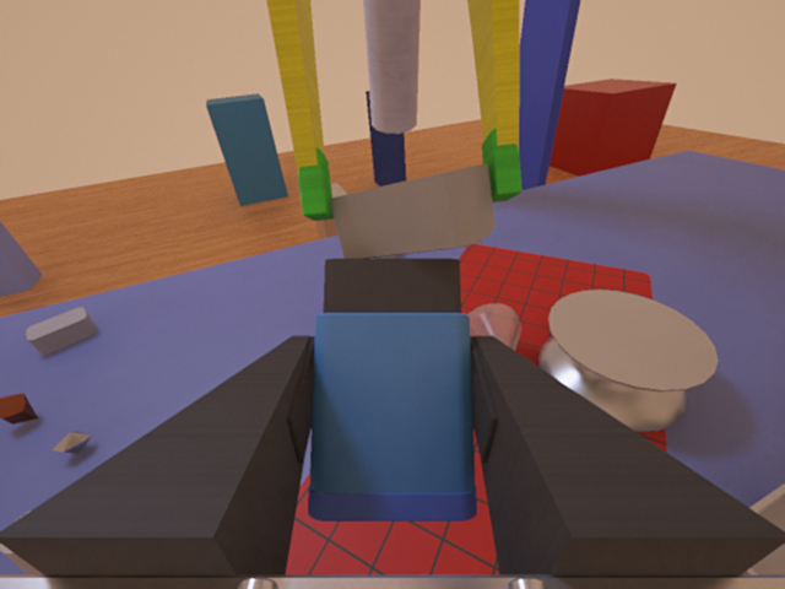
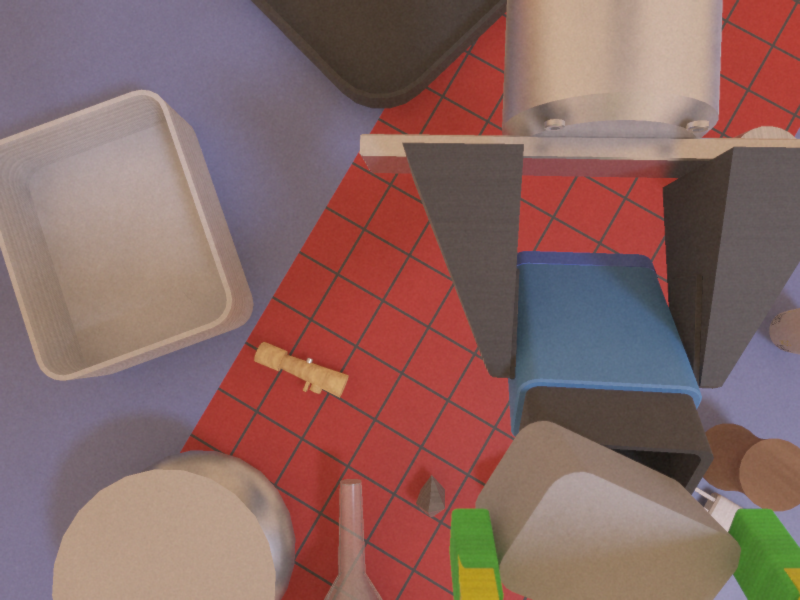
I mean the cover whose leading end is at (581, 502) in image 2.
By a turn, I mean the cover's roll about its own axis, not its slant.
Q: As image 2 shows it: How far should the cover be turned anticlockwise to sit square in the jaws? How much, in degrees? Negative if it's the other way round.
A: 28

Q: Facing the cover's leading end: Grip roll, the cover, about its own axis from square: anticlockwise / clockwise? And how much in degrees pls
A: anticlockwise, 28°

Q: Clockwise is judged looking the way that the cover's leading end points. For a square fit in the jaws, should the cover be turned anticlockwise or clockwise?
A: anticlockwise
